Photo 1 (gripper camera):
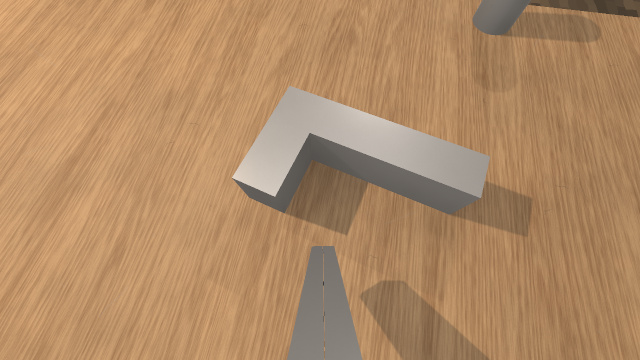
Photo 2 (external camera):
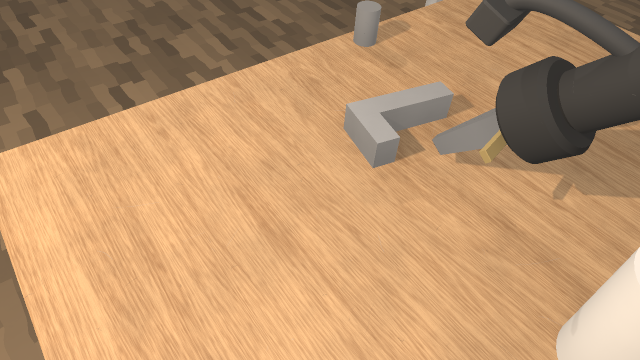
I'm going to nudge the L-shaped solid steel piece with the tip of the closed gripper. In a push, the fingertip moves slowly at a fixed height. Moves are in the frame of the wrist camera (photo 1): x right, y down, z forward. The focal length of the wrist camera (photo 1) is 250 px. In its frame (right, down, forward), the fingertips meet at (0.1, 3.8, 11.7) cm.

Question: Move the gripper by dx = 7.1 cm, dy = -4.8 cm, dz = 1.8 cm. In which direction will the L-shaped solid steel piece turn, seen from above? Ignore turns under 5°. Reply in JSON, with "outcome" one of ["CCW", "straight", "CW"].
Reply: {"outcome": "CCW"}

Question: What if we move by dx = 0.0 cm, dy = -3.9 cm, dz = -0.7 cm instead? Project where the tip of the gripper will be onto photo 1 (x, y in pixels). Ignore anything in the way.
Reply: (323, 176)

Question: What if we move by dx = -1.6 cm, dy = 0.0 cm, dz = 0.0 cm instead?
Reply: (289, 260)
